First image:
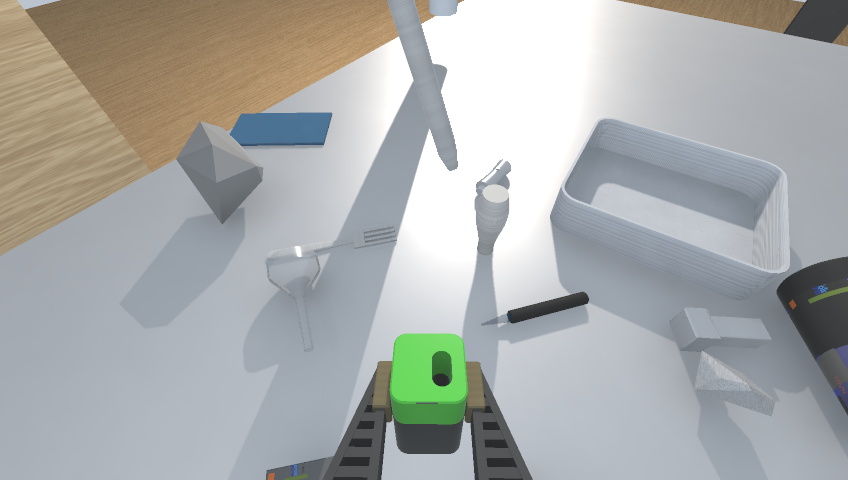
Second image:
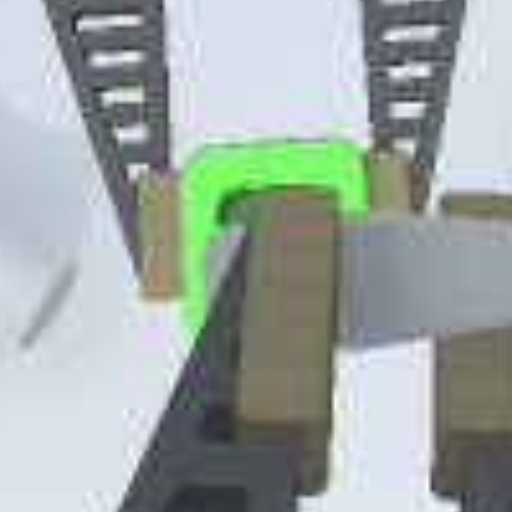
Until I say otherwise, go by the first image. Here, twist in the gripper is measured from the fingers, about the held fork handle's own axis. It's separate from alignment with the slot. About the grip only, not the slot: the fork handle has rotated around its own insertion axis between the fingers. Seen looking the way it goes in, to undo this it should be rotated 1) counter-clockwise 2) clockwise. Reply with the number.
2
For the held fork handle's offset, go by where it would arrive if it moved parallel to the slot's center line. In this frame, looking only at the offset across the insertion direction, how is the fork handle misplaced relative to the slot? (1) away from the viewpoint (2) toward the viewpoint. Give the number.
1
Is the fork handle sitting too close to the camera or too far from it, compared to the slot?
Too far
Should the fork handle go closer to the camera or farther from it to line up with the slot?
Closer
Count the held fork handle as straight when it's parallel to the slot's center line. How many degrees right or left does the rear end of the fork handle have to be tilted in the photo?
18.2° right.
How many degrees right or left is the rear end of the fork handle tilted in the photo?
18.2° left.
